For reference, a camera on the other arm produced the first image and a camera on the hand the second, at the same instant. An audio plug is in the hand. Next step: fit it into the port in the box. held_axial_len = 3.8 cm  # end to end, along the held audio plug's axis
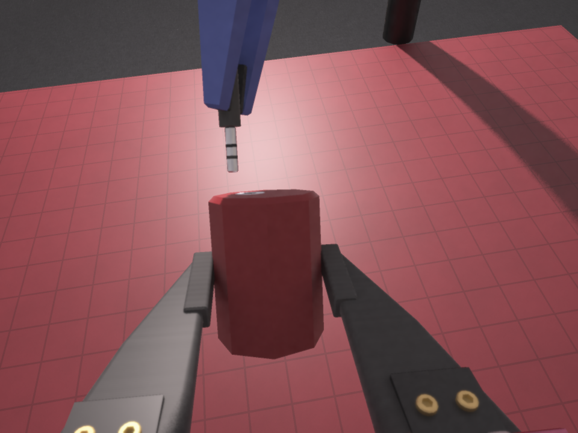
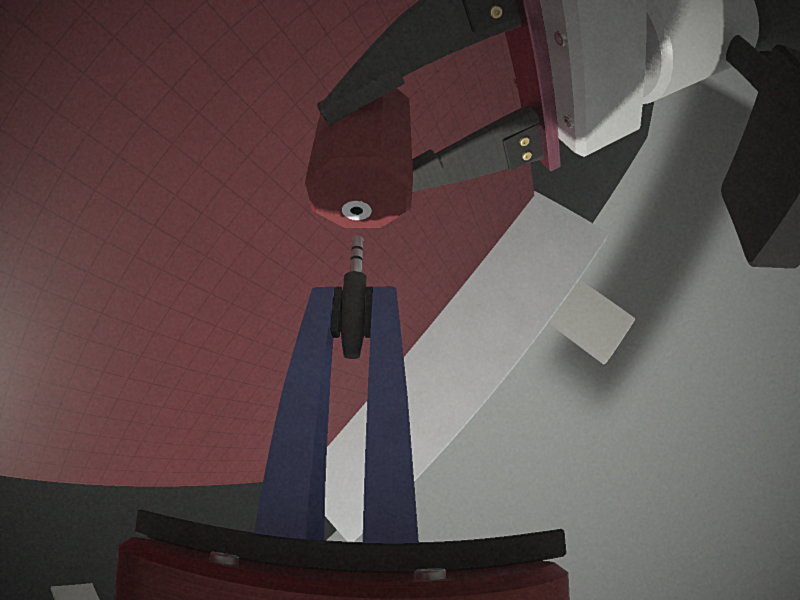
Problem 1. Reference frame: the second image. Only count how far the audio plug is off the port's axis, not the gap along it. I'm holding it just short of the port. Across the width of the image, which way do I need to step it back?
To the left.

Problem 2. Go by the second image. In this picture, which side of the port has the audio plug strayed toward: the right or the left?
It has strayed toward the right.

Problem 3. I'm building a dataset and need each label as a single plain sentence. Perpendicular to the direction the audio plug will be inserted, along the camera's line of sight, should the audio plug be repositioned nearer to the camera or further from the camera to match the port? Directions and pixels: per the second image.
It should be repositioned nearer to the camera.
